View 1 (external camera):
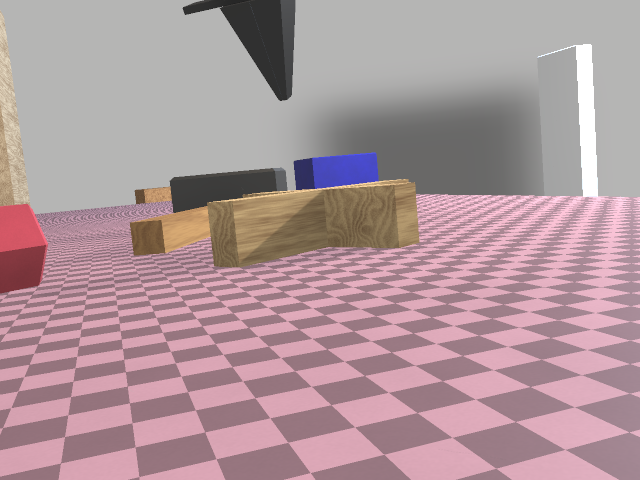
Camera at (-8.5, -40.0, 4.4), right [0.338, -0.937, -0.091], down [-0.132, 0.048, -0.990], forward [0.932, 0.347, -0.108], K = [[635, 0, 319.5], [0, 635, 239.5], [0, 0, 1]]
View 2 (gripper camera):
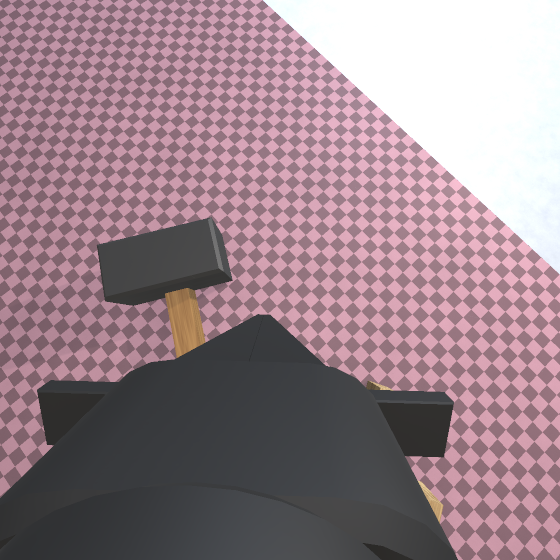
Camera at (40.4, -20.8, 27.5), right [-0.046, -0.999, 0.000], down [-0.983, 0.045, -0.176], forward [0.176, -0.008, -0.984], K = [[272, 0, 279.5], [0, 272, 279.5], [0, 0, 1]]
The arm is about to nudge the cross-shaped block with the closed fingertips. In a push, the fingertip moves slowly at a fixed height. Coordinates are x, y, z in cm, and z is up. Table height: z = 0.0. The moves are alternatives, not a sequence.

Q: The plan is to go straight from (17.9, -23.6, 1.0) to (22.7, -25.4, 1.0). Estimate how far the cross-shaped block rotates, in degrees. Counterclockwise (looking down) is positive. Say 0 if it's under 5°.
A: 0

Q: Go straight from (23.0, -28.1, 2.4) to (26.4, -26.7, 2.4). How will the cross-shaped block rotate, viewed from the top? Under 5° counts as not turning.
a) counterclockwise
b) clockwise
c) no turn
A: b

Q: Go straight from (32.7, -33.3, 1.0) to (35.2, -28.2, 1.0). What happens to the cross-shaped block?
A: It slides, and turns counterclockwise by about 20° (seen from above).

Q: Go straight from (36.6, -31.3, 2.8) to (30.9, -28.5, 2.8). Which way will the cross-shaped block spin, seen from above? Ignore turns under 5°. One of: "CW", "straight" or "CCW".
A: straight
